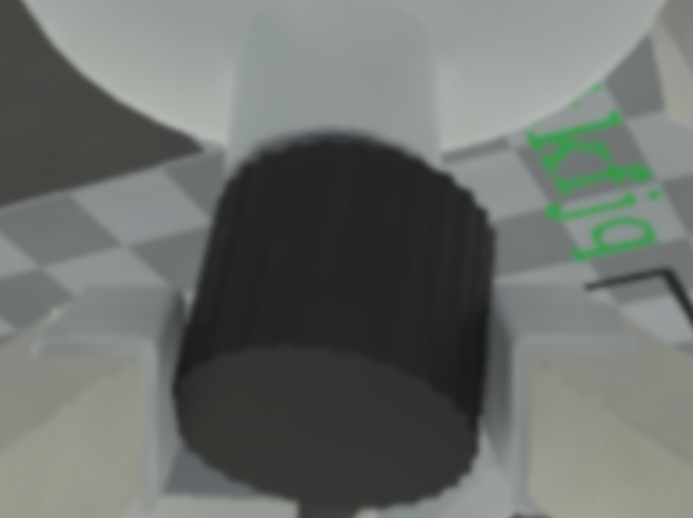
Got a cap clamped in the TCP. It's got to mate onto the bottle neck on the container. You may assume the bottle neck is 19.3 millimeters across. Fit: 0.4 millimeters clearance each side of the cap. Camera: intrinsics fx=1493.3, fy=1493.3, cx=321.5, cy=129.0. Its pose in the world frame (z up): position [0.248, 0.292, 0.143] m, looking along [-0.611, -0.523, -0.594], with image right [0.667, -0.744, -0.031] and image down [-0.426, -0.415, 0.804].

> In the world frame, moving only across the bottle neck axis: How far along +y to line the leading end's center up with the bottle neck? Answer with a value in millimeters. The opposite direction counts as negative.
1.5
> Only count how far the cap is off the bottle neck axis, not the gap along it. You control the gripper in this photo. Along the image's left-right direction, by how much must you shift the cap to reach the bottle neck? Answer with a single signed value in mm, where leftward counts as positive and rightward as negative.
+2.1 mm
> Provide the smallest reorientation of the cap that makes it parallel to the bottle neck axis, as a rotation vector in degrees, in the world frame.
[8, 1, 0]
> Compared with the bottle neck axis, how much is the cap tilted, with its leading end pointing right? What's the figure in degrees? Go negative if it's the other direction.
7
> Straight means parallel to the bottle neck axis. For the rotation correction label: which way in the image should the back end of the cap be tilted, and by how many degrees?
Right, 7°
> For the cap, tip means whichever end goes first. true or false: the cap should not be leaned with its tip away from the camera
true
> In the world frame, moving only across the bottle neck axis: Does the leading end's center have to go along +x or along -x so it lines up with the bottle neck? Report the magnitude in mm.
1.5 mm -x
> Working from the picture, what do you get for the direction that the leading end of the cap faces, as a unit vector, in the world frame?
[0.02, -0.14, -0.99]
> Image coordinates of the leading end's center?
(355, 234)
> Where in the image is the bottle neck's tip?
(332, 194)
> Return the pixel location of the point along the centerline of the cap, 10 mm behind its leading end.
(338, 330)
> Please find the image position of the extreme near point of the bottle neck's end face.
(333, 130)
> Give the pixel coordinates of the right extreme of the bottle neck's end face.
(441, 197)
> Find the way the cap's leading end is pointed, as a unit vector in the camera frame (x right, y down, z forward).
[0.15, -0.74, 0.65]
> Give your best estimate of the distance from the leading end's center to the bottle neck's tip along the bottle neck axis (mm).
4.2
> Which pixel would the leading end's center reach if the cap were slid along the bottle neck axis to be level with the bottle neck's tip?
(355, 194)
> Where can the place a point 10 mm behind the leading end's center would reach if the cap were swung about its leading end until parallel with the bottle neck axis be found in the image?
(352, 336)
